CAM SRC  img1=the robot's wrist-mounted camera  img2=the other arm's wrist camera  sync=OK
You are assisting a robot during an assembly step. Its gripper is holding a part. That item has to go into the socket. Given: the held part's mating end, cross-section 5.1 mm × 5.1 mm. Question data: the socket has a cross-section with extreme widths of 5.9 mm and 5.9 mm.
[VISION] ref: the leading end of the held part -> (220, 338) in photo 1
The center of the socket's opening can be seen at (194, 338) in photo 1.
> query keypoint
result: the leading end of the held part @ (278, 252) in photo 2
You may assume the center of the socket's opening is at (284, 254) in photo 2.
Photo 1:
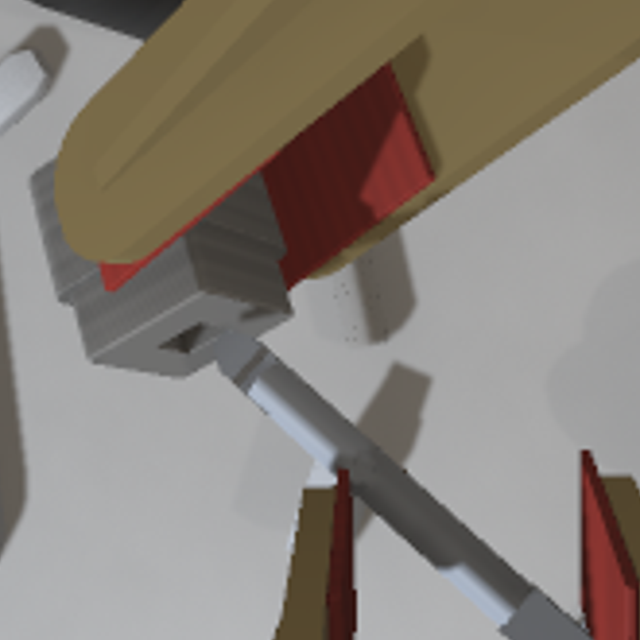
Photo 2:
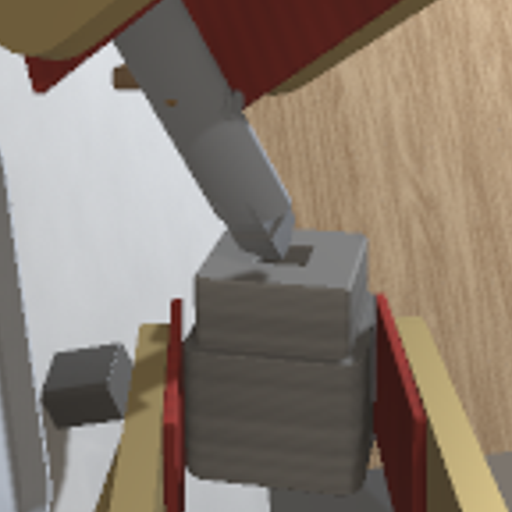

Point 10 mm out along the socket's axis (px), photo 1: (218, 420)
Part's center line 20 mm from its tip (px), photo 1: (352, 458)
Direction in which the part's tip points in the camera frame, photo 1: [-0.75, -0.63, 0.20]
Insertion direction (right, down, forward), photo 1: [-0.34, -0.84, 0.42]
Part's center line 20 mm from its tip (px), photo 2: (203, 121)
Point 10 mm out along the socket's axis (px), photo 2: (283, 172)
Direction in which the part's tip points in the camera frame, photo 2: [0.42, 0.78, 0.46]
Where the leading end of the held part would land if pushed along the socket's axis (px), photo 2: (278, 264)
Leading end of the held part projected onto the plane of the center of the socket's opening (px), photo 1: (216, 326)

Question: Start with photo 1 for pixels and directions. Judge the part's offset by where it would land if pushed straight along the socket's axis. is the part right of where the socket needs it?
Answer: yes

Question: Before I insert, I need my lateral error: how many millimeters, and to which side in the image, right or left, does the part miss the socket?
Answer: 2.8 mm, right

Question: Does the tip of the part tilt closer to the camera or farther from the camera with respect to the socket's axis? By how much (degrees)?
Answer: 5° closer

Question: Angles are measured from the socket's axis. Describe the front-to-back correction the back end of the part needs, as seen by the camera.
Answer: Leaning toward the camera

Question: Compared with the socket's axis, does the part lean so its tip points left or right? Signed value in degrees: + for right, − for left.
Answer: -30

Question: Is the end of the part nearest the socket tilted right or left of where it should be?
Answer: left

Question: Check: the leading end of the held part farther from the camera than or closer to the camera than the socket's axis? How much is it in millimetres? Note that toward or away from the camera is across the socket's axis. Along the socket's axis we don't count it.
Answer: 1.7 mm closer

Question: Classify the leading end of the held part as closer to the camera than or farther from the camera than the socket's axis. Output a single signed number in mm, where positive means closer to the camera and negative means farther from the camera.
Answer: 1.7

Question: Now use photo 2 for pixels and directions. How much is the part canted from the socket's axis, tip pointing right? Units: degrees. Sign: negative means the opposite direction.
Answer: 23

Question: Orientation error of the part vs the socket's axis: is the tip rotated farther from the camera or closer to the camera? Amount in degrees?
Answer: 20° farther

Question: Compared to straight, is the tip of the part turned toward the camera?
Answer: No

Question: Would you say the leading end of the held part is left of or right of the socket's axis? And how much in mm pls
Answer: 0.6 mm left
